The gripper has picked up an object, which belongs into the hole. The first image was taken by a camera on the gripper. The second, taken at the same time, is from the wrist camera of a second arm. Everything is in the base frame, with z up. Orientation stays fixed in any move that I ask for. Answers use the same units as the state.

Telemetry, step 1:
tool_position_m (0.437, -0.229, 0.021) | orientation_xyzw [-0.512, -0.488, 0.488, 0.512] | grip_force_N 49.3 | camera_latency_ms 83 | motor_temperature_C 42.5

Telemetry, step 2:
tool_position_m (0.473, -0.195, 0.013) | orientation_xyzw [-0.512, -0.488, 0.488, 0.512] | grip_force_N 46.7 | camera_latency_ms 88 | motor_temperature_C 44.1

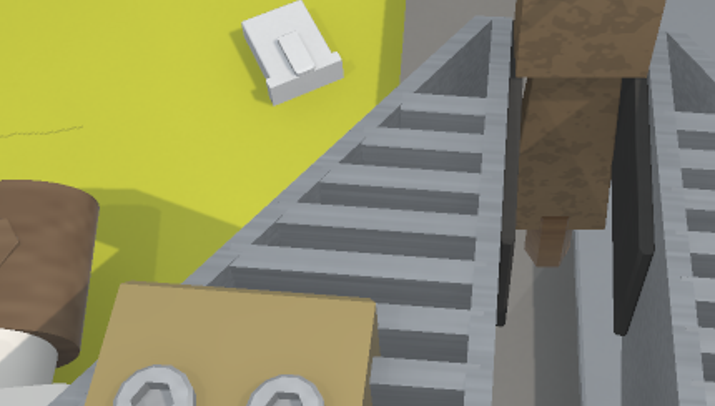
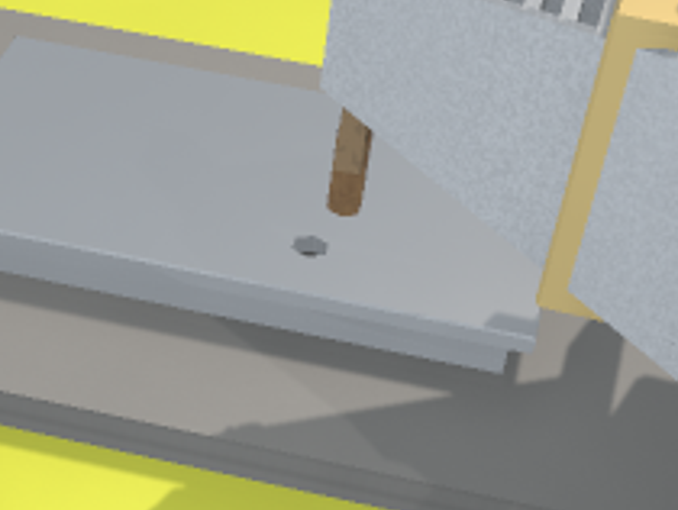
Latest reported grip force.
46.7 N
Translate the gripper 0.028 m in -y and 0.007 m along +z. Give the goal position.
(0.473, -0.223, 0.020)
